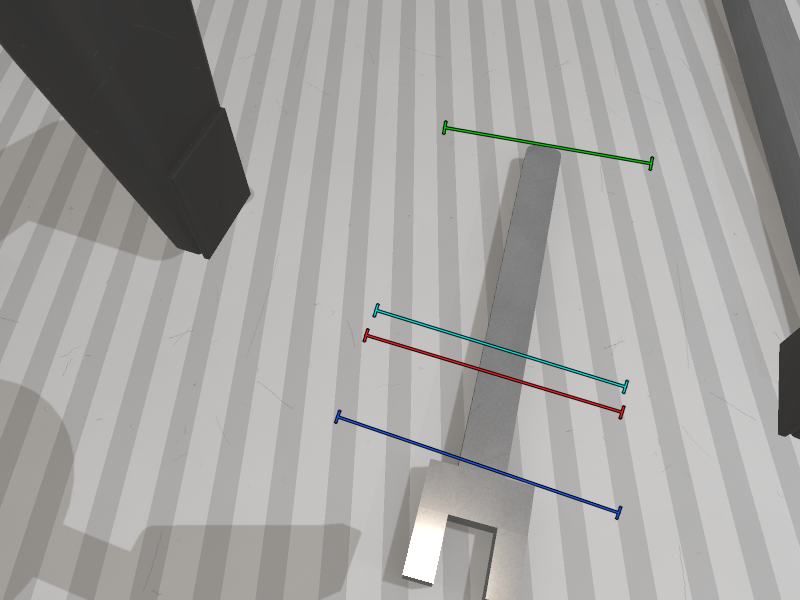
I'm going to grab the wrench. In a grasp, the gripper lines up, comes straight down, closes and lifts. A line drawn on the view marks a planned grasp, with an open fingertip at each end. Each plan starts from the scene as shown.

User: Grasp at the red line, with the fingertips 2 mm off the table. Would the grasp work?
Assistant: Yes

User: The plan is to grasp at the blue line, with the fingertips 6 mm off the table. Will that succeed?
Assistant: Yes.

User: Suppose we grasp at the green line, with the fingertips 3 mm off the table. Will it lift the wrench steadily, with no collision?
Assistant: No.
